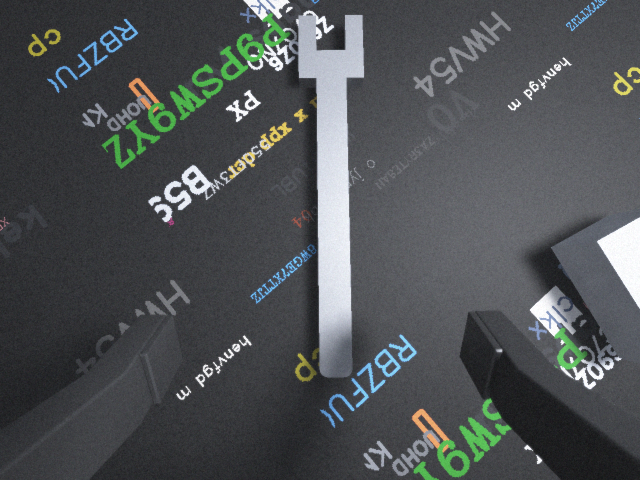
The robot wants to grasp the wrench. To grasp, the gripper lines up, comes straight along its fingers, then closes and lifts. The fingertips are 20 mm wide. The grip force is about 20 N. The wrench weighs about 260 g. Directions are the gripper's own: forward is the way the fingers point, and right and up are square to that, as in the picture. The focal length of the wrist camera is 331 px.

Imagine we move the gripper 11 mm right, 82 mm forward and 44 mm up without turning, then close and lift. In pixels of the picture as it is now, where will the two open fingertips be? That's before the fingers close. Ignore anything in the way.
(244, 164) and (434, 162)

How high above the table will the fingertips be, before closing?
10 mm

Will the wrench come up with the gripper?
Yes

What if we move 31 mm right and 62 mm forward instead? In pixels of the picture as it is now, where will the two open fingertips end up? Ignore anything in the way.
(285, 256) and (475, 254)

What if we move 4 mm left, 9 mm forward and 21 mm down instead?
(187, 365) and (436, 363)
